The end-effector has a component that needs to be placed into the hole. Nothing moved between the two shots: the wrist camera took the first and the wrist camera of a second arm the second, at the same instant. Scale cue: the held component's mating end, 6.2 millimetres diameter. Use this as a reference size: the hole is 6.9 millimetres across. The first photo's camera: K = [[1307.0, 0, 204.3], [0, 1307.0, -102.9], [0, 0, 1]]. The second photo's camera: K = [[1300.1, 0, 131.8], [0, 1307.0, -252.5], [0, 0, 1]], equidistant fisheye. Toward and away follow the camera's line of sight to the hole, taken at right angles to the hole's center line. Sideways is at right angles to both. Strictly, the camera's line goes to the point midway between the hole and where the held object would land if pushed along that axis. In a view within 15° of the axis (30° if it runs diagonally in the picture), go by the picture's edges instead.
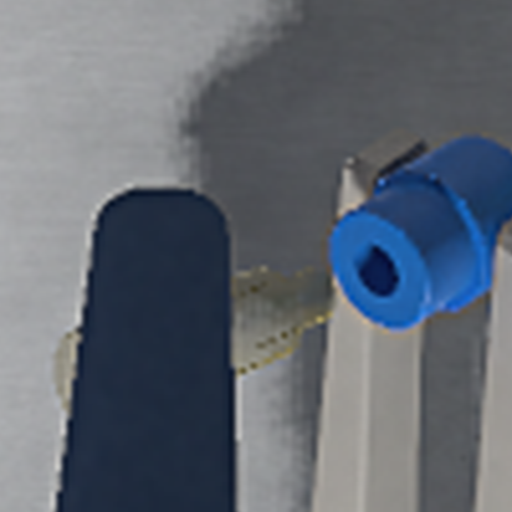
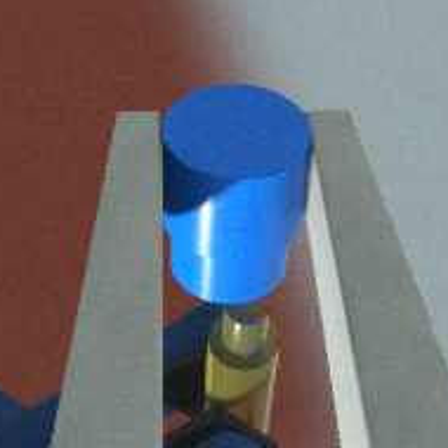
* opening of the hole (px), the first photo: (375, 270)
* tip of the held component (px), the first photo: (319, 293)
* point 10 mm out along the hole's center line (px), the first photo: (322, 303)
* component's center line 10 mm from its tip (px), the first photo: (263, 314)
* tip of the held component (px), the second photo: (247, 307)
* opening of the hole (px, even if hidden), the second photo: (228, 264)
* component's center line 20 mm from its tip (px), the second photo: (240, 377)
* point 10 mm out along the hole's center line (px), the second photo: (225, 313)
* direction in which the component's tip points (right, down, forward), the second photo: [-0.02, -0.84, -0.55]
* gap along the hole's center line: 7.2 mm
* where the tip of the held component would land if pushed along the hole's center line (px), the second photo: (250, 271)
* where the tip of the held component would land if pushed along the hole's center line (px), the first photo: (357, 270)
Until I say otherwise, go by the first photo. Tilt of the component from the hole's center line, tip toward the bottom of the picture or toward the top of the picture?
down
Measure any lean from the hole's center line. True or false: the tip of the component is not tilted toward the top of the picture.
True
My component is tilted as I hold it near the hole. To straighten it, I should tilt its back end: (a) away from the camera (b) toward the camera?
a
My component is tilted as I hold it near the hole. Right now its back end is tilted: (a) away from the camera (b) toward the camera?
b
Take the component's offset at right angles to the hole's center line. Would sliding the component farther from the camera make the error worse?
Yes
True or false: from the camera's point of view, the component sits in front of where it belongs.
False
